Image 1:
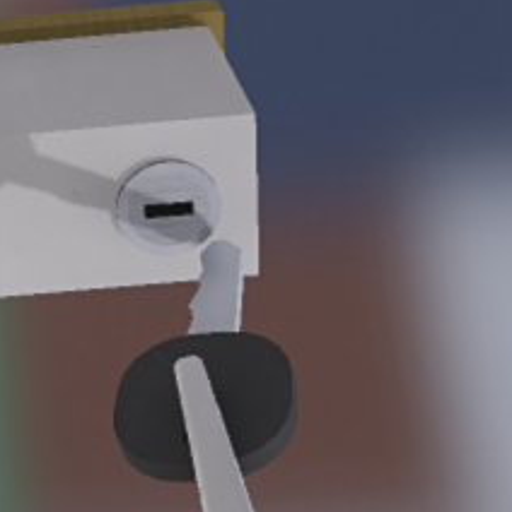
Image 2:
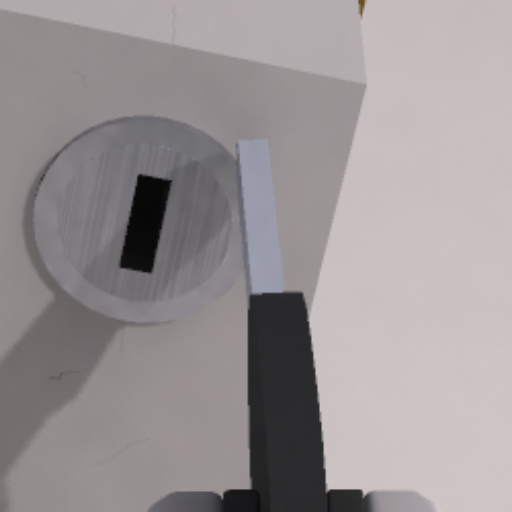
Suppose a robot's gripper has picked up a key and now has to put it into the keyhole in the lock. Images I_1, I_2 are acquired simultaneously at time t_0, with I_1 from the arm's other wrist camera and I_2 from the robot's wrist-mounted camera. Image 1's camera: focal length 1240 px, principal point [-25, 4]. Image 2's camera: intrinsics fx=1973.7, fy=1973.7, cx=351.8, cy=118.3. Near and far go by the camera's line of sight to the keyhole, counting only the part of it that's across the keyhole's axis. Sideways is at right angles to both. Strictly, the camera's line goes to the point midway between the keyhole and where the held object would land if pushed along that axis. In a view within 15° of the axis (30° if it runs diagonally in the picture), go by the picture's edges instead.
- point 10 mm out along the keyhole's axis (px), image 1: [178, 239]
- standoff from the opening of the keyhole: 1.4 mm
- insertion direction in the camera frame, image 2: [-0.03, -0.37, 0.93]
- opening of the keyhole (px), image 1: [169, 209]
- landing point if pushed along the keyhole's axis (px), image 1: [218, 241]
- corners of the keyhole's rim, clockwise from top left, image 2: [138, 173], [171, 180], [151, 273], [118, 267]

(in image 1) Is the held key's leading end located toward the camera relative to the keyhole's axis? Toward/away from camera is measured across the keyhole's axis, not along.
no

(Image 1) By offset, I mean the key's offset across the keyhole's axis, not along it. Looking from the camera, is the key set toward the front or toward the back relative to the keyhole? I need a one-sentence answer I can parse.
It is set toward the back.

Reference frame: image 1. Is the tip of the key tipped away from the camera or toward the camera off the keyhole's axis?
toward

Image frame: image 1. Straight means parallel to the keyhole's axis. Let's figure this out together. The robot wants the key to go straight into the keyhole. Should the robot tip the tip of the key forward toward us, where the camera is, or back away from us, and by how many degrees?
Back away from us, 4 degrees.
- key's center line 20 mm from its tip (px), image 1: [212, 325]
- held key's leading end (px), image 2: [250, 156]

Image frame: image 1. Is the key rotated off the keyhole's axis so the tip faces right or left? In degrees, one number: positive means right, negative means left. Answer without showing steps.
16
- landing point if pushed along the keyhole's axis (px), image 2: [250, 149]
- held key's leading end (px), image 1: [220, 245]
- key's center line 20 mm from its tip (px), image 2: [268, 333]

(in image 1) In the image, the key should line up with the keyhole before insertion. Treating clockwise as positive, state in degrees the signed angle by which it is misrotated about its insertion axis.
-12°

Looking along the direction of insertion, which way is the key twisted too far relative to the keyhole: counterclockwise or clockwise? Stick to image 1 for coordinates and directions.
counterclockwise
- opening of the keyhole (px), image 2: [145, 224]
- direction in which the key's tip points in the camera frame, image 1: [0.23, -0.46, 0.85]

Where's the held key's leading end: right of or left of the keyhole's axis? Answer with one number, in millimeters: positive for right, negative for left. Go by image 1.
6.2

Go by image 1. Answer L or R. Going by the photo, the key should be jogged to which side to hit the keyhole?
L
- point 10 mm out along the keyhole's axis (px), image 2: [136, 279]

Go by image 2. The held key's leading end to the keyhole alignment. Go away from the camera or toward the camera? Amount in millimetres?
7.5 mm away

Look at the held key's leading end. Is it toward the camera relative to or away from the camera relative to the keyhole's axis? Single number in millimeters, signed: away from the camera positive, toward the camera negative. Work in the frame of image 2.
-7.5

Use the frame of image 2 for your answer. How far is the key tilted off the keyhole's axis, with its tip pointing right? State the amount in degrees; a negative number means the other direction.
-6

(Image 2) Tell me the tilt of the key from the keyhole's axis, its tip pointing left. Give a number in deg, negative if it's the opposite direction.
6

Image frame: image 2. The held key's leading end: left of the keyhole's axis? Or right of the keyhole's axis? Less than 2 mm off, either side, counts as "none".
right

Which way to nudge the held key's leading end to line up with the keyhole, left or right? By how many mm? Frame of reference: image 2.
7.7 mm left
